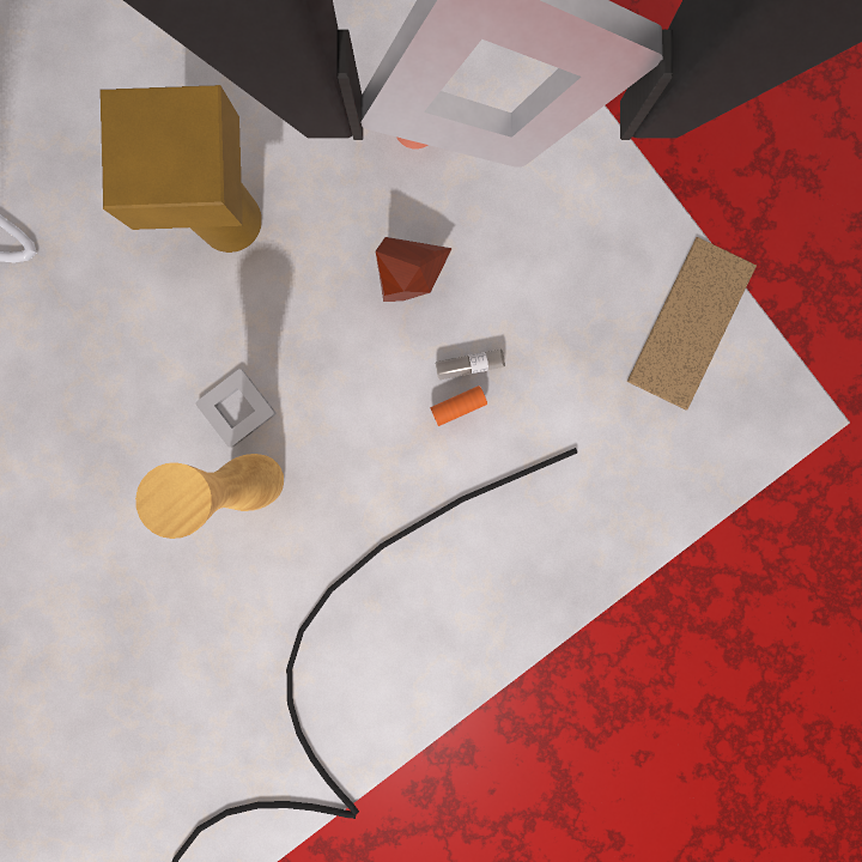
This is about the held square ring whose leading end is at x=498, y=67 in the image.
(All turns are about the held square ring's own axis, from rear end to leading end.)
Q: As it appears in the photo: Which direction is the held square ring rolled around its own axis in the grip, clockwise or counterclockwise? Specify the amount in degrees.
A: Clockwise, 27°
